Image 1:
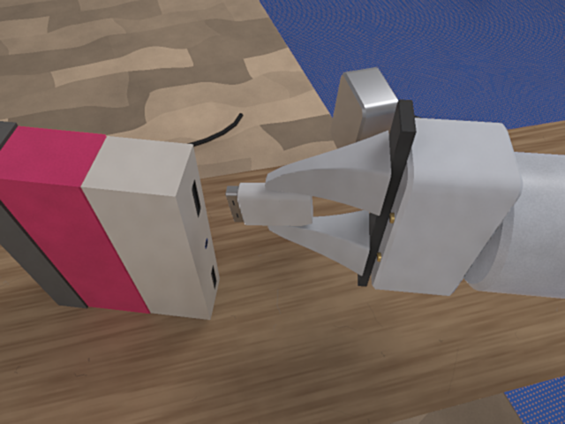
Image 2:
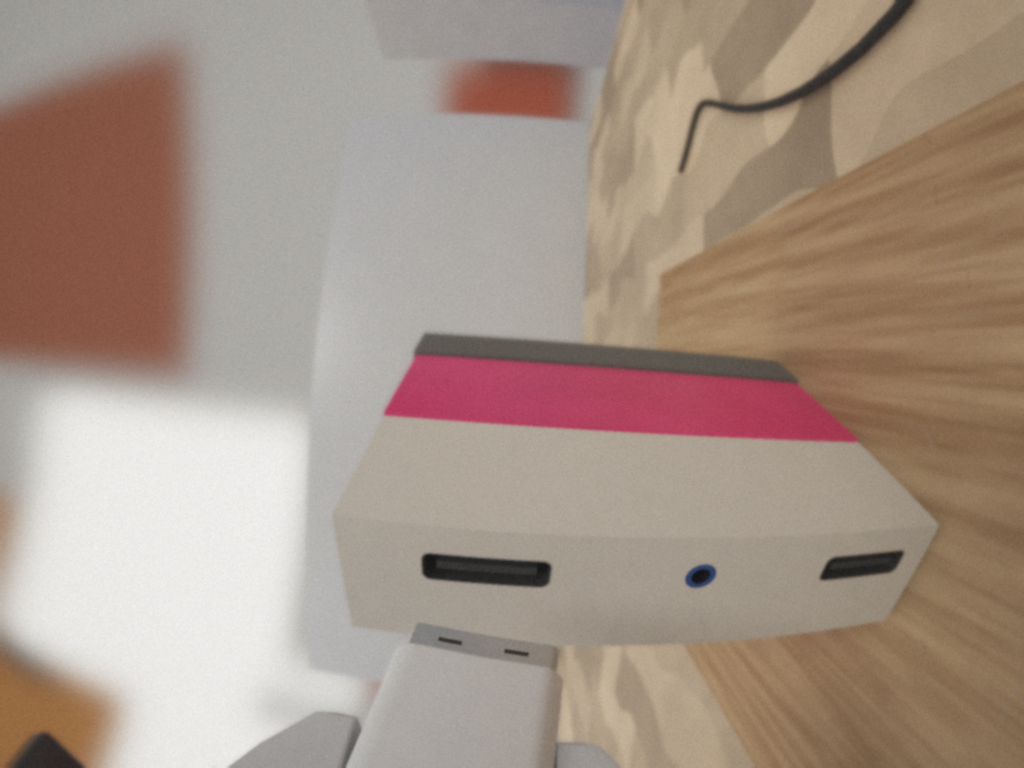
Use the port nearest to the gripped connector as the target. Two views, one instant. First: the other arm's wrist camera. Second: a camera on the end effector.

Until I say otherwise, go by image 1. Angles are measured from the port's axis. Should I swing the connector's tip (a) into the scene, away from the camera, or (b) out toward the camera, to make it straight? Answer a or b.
b
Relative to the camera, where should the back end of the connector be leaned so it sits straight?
Away from the camera
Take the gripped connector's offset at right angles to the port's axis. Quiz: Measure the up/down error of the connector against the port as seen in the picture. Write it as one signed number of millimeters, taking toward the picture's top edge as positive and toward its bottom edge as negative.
-1.0 mm
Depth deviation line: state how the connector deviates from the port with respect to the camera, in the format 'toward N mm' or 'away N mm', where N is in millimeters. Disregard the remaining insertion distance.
away 0.6 mm
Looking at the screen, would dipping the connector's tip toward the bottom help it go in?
No
